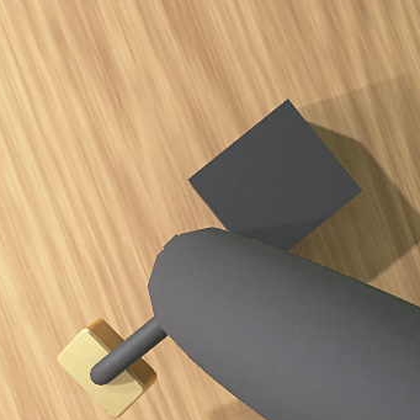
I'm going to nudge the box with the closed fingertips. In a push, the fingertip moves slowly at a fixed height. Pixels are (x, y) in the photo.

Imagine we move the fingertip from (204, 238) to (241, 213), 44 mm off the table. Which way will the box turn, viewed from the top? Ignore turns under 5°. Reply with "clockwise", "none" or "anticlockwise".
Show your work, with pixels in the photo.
In the photo, it goes mostly right.
The center of mass is at (273, 188).
The push's line passes through the center of mass.
Pushing right, through the center of mass, slides it with almost no turn.
Answer: none
